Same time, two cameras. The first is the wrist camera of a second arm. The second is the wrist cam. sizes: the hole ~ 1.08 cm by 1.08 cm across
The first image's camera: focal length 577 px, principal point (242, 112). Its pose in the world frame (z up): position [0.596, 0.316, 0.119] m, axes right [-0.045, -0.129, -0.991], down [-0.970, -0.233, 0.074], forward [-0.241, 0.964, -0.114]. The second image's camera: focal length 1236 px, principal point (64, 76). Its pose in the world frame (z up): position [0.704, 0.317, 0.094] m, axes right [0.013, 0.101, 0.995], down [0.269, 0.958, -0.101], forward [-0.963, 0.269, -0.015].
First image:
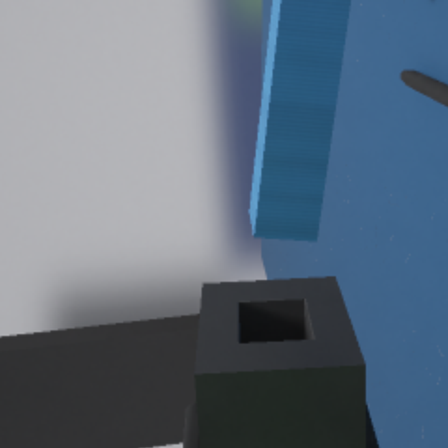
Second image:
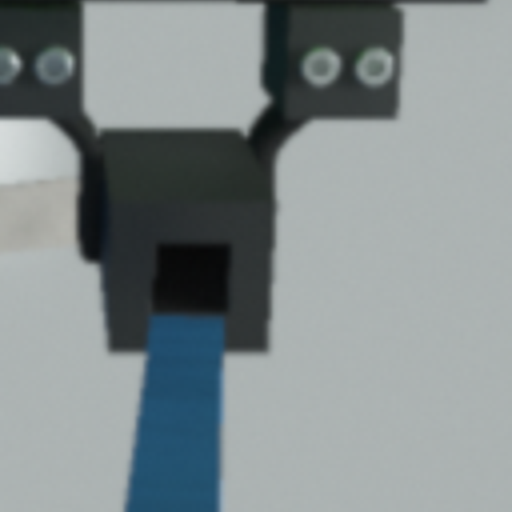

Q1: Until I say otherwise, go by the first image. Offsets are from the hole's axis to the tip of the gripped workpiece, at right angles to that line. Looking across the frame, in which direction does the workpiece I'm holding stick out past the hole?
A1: To the right.
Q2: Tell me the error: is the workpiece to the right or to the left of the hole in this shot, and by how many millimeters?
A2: To the right, 2 millimeters
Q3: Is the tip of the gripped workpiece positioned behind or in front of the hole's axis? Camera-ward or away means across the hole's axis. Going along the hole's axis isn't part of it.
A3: Behind
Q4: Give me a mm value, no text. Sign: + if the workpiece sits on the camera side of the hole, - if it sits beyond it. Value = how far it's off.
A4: -4
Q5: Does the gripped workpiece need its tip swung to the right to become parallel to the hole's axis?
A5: Yes
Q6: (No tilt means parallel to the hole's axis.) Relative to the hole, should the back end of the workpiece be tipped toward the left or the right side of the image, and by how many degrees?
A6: Toward the left side, 8 degrees
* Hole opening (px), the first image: (273, 318)
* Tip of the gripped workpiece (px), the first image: (281, 226)
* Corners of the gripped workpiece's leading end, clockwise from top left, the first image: (249, 211), (306, 215), (317, 241), (253, 237)
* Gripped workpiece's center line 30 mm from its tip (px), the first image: (305, 34)
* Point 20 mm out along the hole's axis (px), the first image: (269, 199)
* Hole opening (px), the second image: (191, 279)
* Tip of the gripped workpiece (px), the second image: (187, 349)
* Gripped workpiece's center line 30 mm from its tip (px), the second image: (177, 483)
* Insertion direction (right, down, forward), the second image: [-0.02, -0.27, 0.96]
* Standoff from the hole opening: 14 mm
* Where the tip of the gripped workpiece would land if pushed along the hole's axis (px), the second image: (176, 302)
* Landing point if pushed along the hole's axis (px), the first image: (284, 305)
